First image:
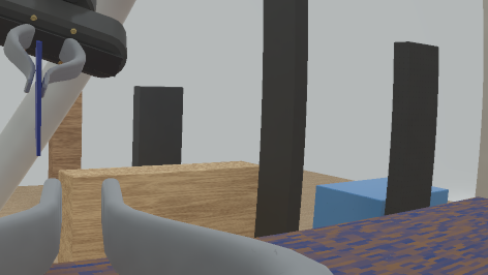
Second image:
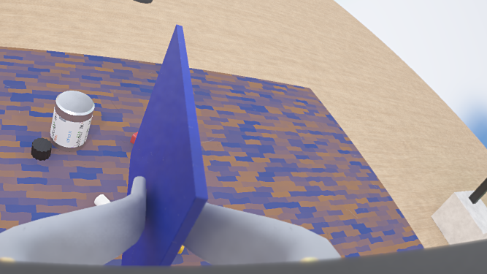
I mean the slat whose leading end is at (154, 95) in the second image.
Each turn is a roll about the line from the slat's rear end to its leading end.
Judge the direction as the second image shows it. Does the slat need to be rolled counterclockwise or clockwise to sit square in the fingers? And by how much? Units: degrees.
Counterclockwise, 18°

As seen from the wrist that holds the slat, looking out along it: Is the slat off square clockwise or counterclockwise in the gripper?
Clockwise

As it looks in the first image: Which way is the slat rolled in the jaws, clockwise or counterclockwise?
Counterclockwise

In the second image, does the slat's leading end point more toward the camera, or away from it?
Away

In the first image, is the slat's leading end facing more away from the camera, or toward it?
Toward
